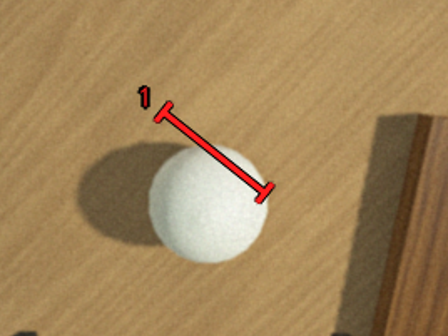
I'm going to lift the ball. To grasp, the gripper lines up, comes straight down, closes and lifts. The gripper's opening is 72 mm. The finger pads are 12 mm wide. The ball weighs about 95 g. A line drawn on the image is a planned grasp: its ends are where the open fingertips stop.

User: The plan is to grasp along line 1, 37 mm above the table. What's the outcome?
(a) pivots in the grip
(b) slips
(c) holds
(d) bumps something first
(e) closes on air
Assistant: d
